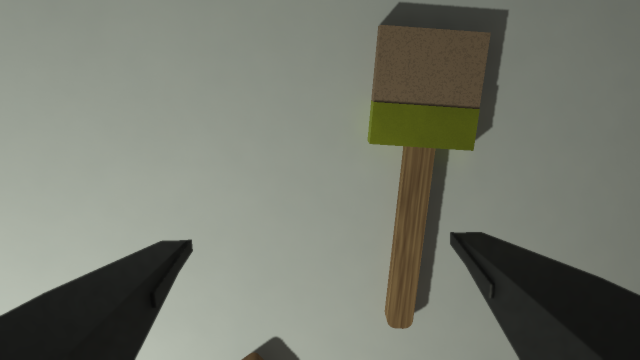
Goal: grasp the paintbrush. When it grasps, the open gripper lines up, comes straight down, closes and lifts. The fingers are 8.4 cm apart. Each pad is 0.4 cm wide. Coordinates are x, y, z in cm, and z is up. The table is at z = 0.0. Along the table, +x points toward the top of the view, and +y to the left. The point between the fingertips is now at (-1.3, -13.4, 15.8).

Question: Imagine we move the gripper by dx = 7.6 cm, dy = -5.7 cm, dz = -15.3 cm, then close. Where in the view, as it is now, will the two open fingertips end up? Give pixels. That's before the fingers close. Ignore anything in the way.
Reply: (343, 30) and (483, 26)

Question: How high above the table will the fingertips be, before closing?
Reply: 0.5 cm

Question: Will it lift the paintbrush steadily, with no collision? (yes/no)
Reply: no
